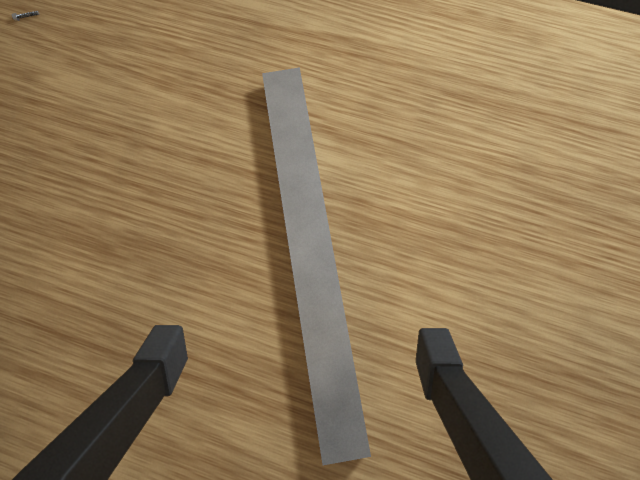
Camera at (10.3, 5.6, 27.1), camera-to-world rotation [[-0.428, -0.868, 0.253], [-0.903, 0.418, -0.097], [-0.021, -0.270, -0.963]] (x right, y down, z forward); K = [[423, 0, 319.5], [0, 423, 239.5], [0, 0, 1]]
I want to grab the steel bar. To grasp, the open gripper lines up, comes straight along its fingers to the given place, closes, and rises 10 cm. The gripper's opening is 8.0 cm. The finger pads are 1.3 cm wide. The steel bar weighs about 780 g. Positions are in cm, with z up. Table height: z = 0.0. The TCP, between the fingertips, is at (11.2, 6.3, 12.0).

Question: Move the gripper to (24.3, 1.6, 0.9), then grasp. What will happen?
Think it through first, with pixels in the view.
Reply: Open fingertips: (236, 142) and (352, 142)
Their height above the table: 0.9 cm
Way in: clear.
The fingers overlap it by 1.3 cm from their tips.
Width at the pads: 3.0 cm
Once gripped, the pads press on it about 10° from head-on.
Weight: about 780 g
Center of mass: (310, 243)
That's more twist than the pads can resist.
Answer: It swings in the fingers, since they grip too far from its center of mass.
